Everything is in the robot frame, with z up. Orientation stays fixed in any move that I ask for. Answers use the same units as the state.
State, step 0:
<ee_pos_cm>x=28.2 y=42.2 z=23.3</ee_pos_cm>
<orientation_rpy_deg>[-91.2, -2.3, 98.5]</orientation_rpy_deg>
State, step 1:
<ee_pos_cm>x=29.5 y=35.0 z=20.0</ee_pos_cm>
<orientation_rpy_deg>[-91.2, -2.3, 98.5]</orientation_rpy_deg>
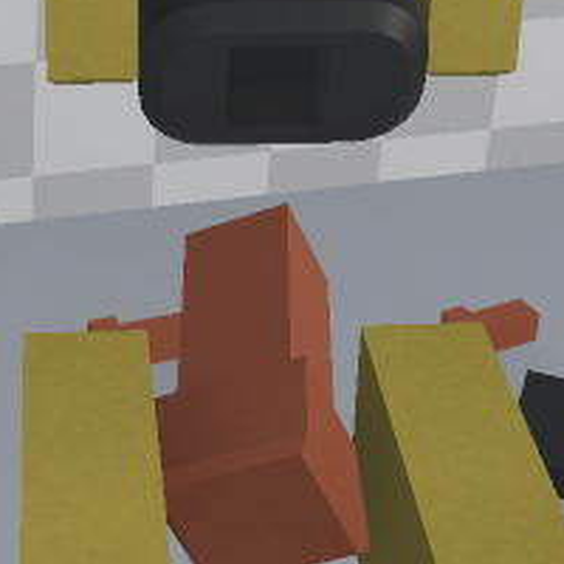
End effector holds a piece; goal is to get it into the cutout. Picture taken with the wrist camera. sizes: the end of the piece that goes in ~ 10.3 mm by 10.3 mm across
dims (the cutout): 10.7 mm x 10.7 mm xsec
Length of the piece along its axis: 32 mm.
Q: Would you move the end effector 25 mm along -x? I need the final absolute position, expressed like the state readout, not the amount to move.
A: x=27.0 y=35.0 z=20.0
